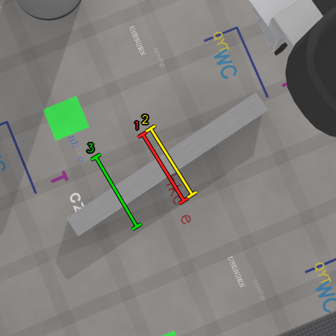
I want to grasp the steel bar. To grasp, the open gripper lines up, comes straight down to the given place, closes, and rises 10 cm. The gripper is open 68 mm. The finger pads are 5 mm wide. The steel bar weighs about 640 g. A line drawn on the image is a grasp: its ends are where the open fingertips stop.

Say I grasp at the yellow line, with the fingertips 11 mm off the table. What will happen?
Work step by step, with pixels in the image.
Open fingertips: (150, 128) and (192, 194)
Way in: clear.
The fingers overlap it by 12 mm from their tips.
Width at the pads: 18 mm
Once gripped, the pads press on it head-on.
Weight: about 640 g
Center of mass: (166, 164), 5 mm horizontally from the middle of where it's gripped
The pads can hold that.
Answer: It's held firmly, and lifts cleanly.
